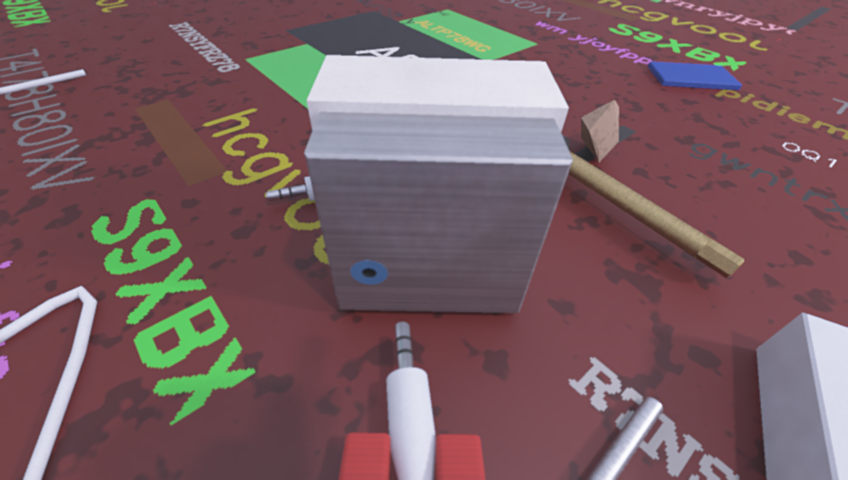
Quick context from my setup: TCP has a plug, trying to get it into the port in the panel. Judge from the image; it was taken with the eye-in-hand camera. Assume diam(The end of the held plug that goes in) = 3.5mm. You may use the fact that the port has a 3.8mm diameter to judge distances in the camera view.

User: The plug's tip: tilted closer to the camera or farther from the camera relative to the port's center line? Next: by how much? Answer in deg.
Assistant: Farther, 5°
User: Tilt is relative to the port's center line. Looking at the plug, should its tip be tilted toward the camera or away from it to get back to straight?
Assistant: toward
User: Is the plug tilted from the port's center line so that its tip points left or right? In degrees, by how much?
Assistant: Left, 7°
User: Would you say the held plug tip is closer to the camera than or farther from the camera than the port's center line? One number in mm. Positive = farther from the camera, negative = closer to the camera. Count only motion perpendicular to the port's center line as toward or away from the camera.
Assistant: +4.7
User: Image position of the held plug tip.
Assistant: (401, 325)
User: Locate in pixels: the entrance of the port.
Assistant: (369, 272)
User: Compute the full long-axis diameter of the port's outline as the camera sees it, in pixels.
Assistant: 15 px
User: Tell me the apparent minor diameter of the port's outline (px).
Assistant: 9 px
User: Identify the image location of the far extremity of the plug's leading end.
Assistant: (401, 328)
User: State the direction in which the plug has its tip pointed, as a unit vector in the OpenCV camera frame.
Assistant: [-0.12, -0.66, 0.74]
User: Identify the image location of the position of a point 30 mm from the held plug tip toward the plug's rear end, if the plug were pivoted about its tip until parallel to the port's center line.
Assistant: (394, 464)
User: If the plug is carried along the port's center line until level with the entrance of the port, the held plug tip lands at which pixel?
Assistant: (403, 287)
